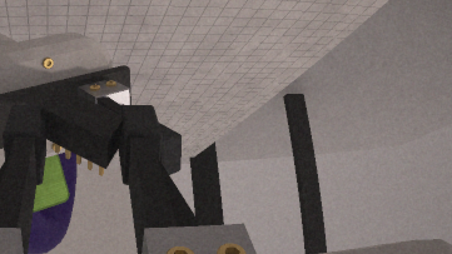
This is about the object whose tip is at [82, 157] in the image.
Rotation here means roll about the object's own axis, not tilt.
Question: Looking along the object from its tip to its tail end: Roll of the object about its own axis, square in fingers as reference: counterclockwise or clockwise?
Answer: Counterclockwise
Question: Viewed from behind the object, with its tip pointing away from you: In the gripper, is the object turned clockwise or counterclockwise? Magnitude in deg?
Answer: Clockwise, 30°
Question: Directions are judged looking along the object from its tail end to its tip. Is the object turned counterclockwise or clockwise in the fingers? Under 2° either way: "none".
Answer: Clockwise
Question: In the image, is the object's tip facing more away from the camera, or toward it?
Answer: Away
